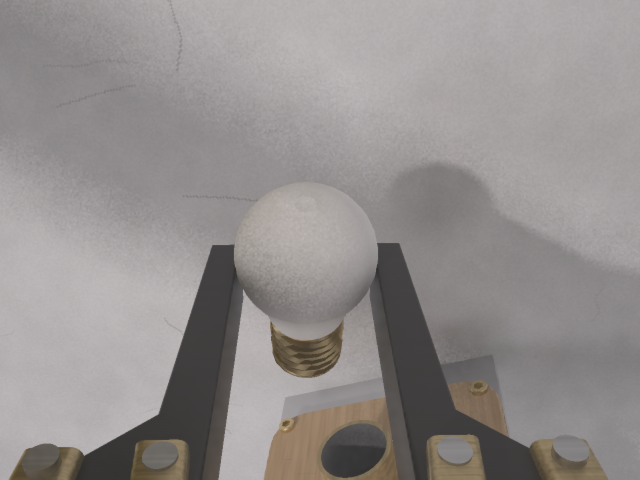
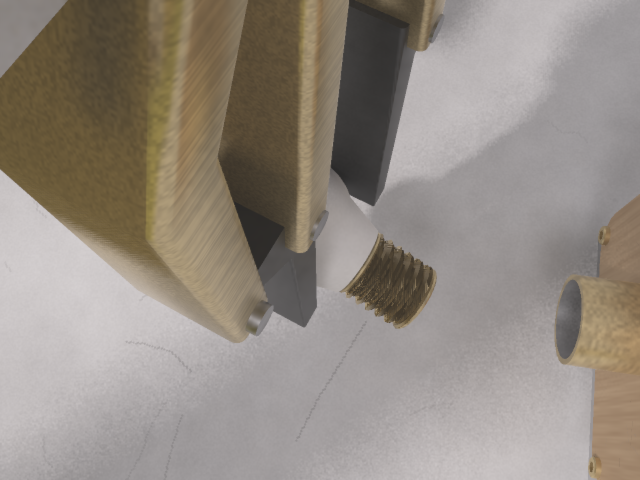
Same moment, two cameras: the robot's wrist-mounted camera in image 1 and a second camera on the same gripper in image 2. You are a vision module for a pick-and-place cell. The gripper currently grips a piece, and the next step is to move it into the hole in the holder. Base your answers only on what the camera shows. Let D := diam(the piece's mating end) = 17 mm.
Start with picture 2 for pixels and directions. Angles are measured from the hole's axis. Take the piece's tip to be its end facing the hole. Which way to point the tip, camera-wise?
Toward the camera.

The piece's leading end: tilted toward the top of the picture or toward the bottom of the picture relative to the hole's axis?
Down

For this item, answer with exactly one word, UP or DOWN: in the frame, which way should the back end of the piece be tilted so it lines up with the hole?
DOWN

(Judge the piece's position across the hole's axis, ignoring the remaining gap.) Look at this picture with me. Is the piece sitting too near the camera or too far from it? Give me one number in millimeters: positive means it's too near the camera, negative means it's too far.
-0.7 mm

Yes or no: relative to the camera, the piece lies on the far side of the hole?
Yes
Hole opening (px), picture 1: [353, 449]
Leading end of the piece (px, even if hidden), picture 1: [307, 349]
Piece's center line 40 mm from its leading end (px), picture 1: [306, 238]
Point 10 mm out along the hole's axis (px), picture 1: [341, 422]
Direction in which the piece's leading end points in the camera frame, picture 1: [-0.01, 0.66, 0.75]
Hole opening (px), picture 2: [568, 319]
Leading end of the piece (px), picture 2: [416, 299]
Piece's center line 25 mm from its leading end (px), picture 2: [327, 241]
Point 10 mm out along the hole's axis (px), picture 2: [523, 312]
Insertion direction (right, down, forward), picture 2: [0.99, 0.13, -0.08]
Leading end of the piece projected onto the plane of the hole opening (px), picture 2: [566, 321]
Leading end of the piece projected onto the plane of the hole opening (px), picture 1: [352, 447]
